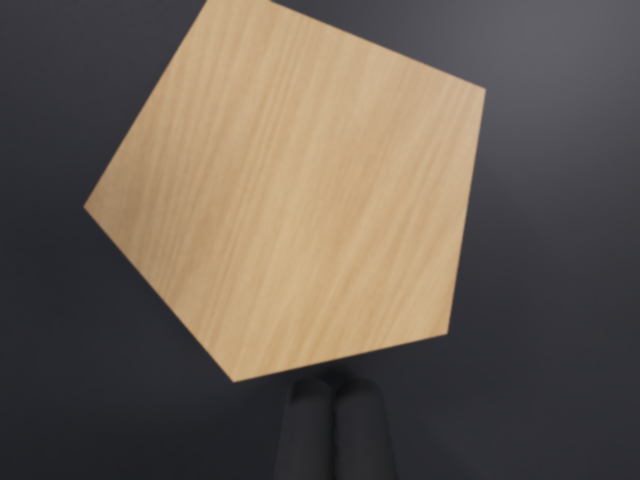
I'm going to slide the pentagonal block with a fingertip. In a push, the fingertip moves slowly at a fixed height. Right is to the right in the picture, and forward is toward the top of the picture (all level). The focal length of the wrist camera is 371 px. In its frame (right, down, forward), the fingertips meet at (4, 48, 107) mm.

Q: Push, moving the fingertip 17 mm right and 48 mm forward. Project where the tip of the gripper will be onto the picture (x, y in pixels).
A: (406, 251)

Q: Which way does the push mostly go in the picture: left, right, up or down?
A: up

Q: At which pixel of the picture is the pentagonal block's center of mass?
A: (298, 201)

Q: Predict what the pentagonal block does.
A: It slides, and turns counterclockwise by about 25° (seen from above).

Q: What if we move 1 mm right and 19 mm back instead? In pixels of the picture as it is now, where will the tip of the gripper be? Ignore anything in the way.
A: (338, 459)

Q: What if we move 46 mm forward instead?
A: (337, 259)
